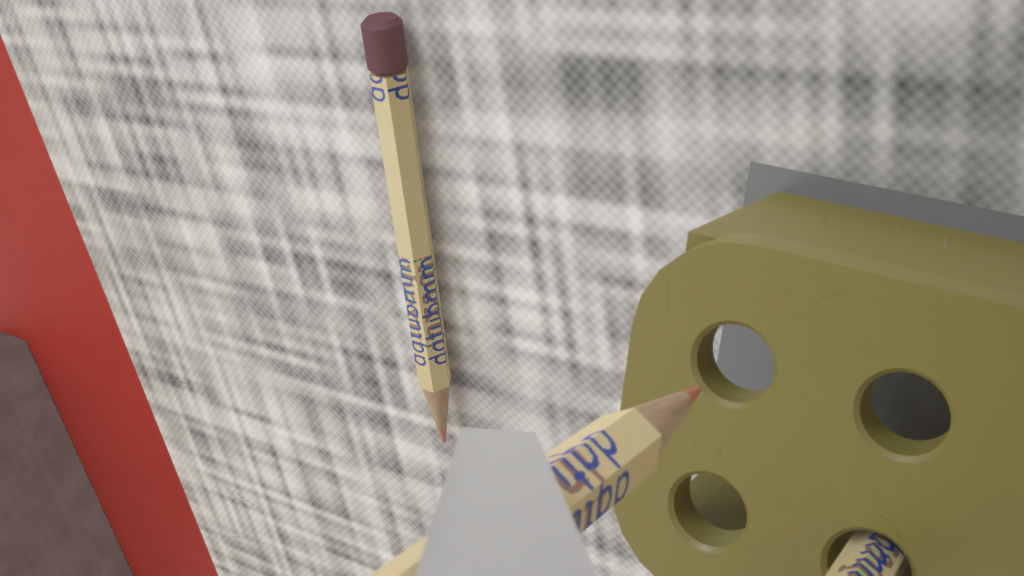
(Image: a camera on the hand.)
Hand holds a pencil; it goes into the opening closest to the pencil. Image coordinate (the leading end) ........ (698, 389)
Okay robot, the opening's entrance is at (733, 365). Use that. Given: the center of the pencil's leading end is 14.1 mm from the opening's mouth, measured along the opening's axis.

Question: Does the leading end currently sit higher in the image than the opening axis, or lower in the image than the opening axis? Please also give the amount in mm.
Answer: higher, 1.4 mm

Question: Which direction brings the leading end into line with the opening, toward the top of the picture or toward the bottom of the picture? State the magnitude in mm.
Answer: down, 1.4 mm

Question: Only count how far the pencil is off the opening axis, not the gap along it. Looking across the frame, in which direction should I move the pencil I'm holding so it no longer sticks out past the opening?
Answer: To the left.
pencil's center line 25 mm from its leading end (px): (595, 467)
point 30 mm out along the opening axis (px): (626, 446)
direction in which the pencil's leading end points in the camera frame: [0.53, -0.22, 0.82]
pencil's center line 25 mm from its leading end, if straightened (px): (595, 467)
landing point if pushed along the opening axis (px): (742, 355)
